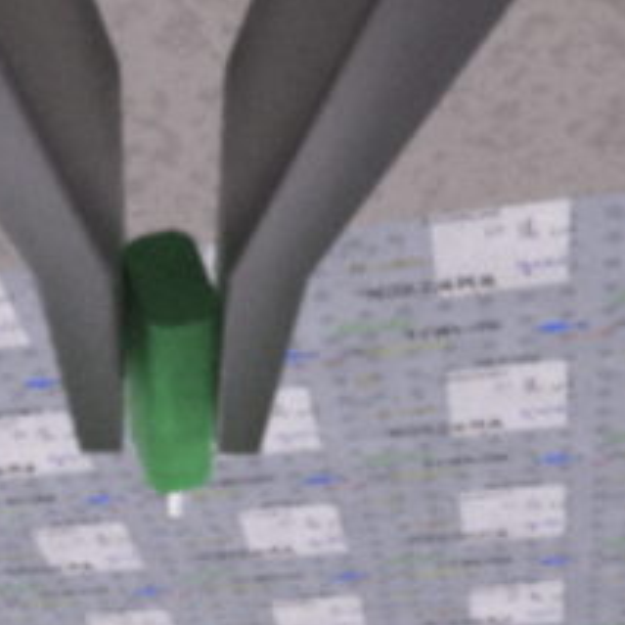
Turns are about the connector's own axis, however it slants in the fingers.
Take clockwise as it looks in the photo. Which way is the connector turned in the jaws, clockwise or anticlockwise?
anticlockwise

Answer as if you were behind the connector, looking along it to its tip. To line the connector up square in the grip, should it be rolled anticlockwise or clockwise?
clockwise
